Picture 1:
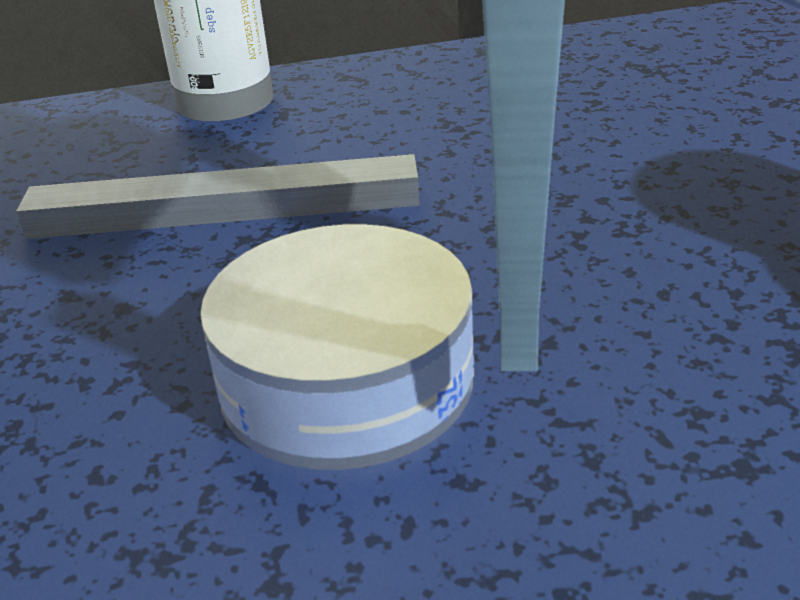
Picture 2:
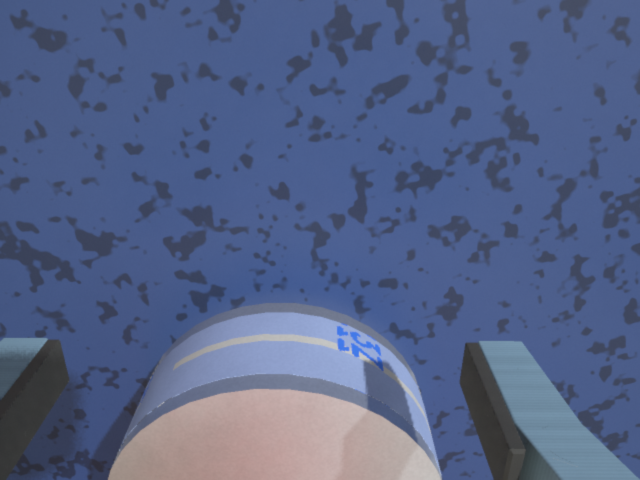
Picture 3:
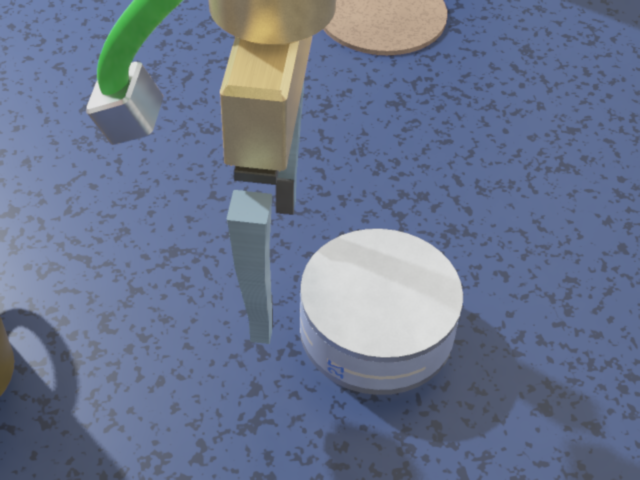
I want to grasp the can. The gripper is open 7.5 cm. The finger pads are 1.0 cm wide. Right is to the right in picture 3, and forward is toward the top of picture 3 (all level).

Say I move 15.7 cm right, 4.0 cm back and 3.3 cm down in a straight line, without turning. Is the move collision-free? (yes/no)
no
